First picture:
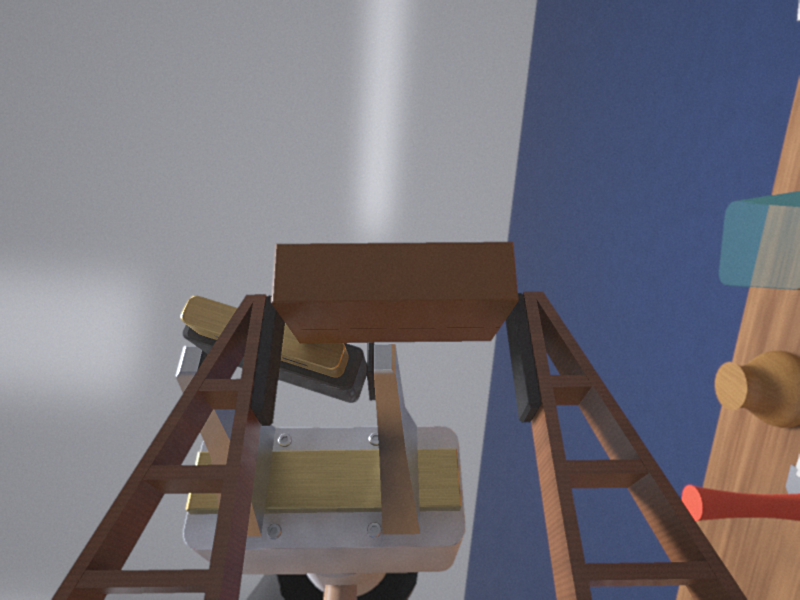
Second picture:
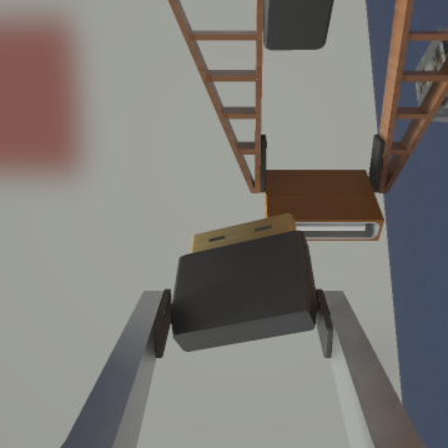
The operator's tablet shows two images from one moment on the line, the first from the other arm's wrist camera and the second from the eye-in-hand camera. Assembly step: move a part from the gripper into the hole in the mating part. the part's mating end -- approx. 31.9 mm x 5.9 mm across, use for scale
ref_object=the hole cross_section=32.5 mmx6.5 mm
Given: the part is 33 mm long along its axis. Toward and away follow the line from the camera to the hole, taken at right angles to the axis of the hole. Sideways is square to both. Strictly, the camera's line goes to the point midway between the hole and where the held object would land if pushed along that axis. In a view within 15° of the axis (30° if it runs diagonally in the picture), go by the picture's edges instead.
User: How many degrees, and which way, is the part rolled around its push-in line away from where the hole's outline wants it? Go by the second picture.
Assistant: 18.3° counterclockwise.
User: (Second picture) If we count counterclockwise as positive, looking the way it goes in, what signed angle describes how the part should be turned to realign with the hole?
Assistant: -18.3°
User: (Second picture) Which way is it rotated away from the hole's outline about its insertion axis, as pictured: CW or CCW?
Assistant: CCW
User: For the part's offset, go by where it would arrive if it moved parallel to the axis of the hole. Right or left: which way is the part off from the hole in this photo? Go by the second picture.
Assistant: It's off to the left.
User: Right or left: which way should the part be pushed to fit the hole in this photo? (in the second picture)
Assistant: It should be pushed to the right.
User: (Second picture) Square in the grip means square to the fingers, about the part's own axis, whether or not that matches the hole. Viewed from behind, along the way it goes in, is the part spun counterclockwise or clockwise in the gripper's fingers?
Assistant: counterclockwise
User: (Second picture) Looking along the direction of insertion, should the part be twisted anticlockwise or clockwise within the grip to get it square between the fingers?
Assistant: clockwise
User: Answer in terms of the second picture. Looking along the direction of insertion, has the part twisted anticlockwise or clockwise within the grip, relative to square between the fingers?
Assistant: anticlockwise
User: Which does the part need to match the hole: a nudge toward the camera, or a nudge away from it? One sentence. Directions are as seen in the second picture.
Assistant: It needs a nudge away from the camera.
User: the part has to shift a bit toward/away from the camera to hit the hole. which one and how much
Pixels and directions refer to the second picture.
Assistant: away, 5.0 mm
